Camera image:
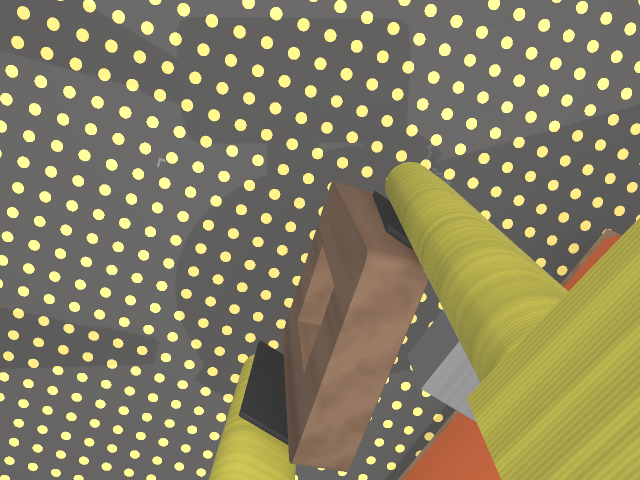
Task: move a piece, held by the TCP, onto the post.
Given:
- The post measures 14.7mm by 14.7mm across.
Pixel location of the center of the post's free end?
(432, 347)
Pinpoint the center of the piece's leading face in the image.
(363, 316)
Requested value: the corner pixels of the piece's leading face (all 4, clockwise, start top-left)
(375, 191), (434, 268), (346, 477), (321, 344)
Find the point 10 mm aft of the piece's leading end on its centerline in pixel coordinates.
(321, 307)
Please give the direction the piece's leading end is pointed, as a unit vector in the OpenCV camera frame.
[0.95, 0.24, 0.20]
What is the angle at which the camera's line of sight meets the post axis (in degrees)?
62°
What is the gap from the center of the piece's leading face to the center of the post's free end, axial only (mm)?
17.9 mm
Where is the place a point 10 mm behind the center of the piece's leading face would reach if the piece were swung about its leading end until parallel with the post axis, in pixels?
(326, 294)
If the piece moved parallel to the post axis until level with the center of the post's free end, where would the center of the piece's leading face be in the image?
(425, 354)
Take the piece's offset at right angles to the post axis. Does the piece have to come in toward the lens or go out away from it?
in
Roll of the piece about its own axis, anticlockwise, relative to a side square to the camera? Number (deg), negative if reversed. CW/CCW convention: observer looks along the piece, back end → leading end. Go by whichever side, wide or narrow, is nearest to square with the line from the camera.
-27
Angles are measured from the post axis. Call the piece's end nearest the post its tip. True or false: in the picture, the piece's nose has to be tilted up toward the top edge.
False
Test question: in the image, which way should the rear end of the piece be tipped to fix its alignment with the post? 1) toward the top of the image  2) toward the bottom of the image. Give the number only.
1
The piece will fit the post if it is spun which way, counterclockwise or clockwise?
counterclockwise
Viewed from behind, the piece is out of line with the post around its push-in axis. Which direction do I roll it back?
Counterclockwise
